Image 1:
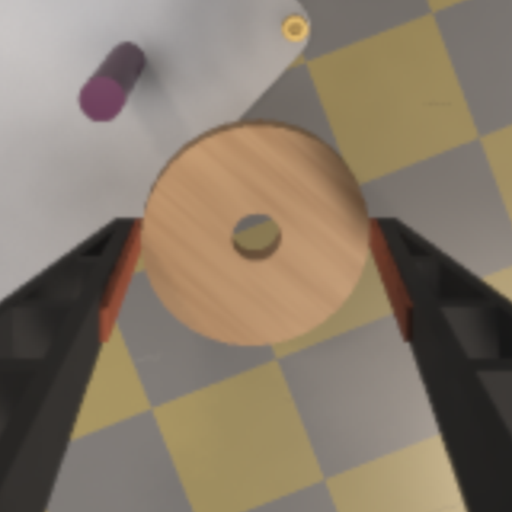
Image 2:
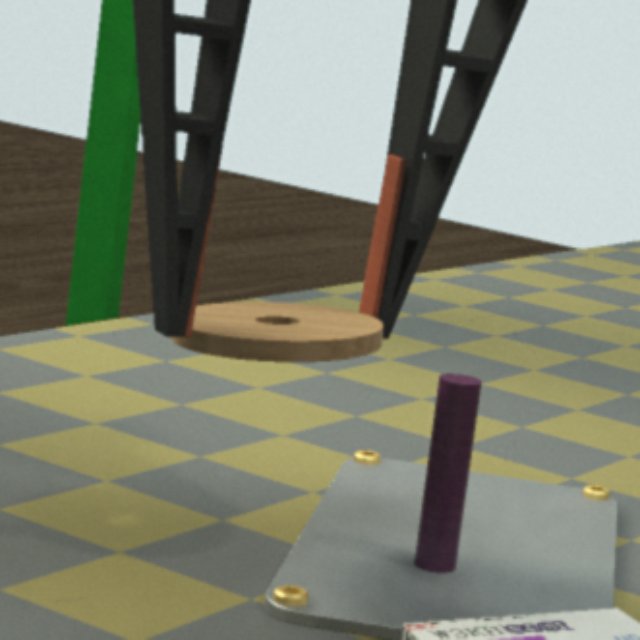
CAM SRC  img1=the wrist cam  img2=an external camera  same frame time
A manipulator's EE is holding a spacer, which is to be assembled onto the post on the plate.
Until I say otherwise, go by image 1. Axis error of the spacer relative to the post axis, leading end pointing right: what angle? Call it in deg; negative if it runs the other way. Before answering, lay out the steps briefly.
Leading end at (254, 227)
10 mm back along its center line: (258, 251)
If it were straight, that would be at (256, 248)
The difference has a component of 3.1 px right
At about 5.37 px/mm, that's 3.1 / 5.37 = 0.6 mm
Its tail end leans asin(0.6 / 10) = 3° that way, so its leading end points left
Answer: -3
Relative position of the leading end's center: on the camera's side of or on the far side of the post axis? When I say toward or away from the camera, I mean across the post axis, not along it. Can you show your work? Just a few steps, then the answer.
Image 1: leading end at (254, 227), post at (101, 99)
Image 2: leading end at (276, 341), post at (460, 379)
Let g be the gap along the axis, d the offset away from image 1's camera, and s the offset to the right in image 1
s ≈ 34.6 mm
In image 1 it looks 5.1 mm out along the axis: 0.27 g + 0.89 d - 0.35 s = 5.1
In image 2 it looks 2.7 mm out along the axis: 0.97 g + 0.2 d - 0.11 s = 2.7
Solving: g = 2.9 mm, d = 18.5 mm
Answer: far side
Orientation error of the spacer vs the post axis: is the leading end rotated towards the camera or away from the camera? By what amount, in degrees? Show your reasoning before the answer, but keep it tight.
Leading end at (254, 227)
10 mm back along its center line: (258, 251)
If it were straight, that would be at (256, 248)
The difference has a component of 2.8 px away from the camera
At about 5.32 px/mm, that's 2.8 / 5.32 = 0.5 mm
Its tail end leans asin(0.5 / 10) = 3° that way, so its leading end points towards the camera
Answer: towards, 3°
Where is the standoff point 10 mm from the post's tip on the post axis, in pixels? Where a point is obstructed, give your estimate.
(93, 112)
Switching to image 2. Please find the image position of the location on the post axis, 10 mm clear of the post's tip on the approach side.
(466, 332)
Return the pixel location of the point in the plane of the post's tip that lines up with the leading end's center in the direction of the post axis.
(275, 353)
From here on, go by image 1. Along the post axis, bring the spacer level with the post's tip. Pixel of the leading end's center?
(254, 221)
